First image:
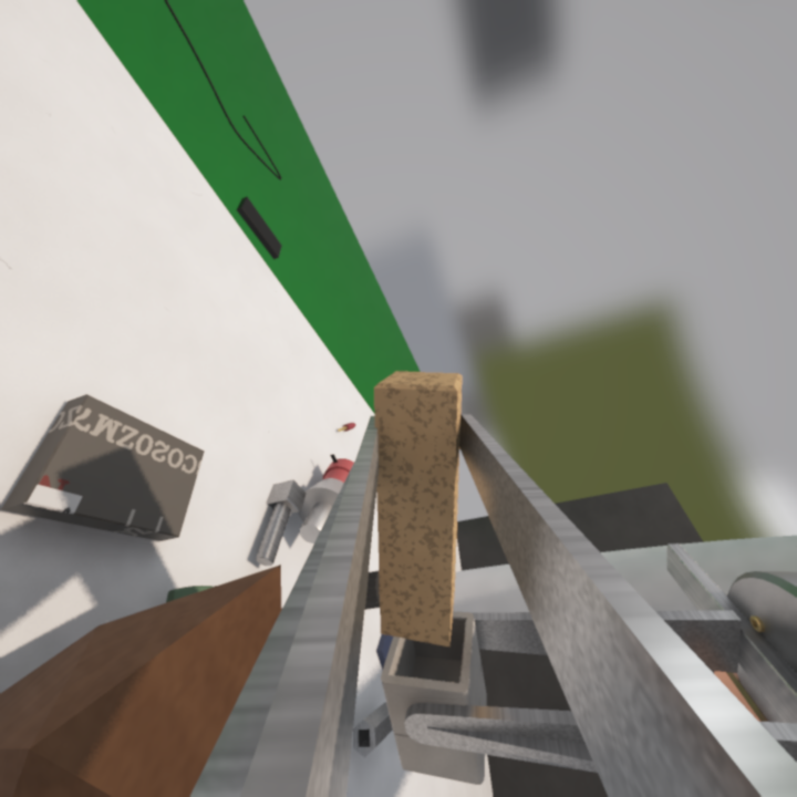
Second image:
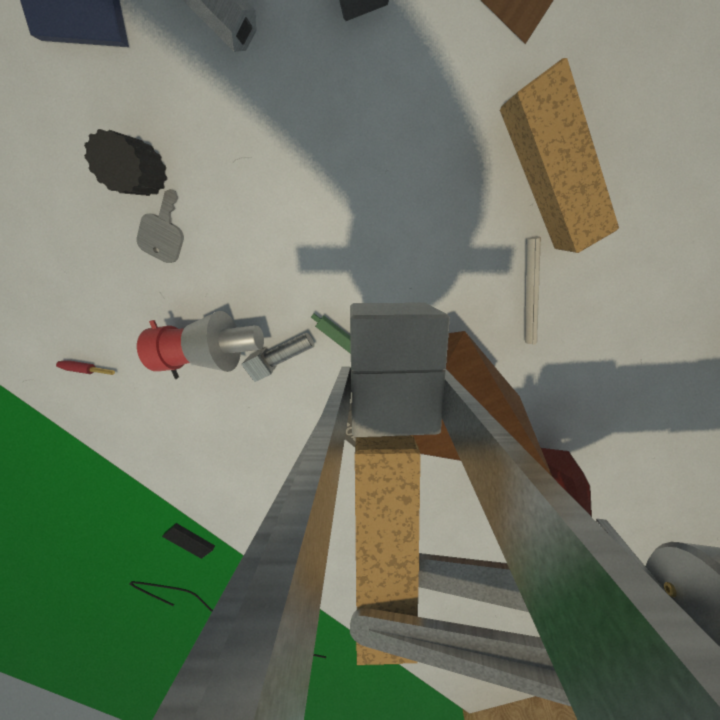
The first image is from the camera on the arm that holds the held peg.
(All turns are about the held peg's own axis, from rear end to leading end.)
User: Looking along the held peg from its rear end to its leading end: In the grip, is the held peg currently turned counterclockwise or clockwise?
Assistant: Clockwise
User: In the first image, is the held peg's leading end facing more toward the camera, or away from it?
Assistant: Away
